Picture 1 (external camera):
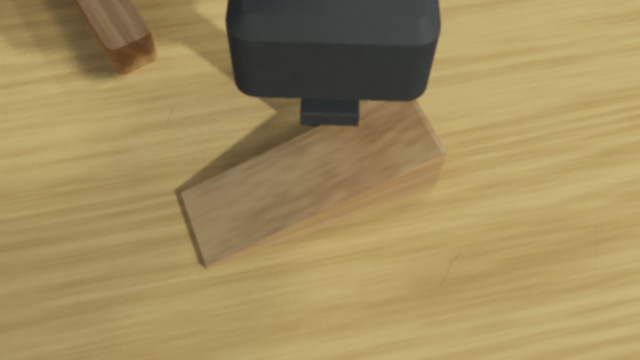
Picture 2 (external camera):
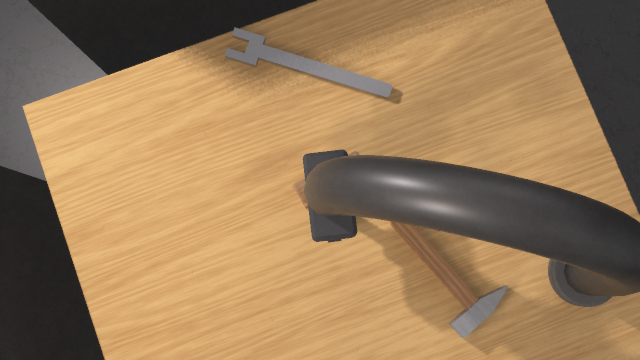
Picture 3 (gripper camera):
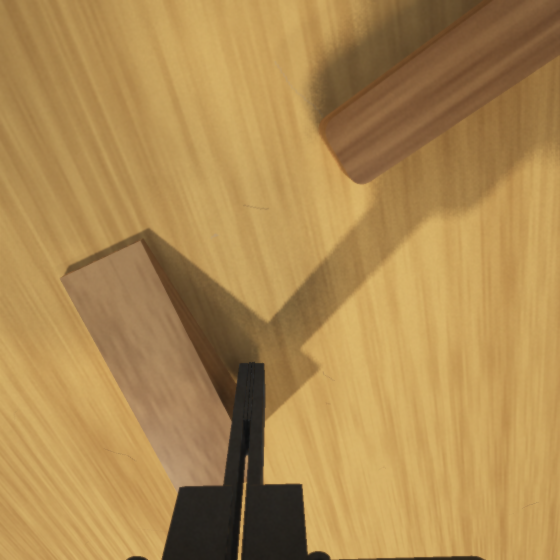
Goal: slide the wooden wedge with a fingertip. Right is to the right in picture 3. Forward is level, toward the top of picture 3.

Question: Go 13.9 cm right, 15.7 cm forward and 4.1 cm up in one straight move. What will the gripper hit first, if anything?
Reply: Nothing
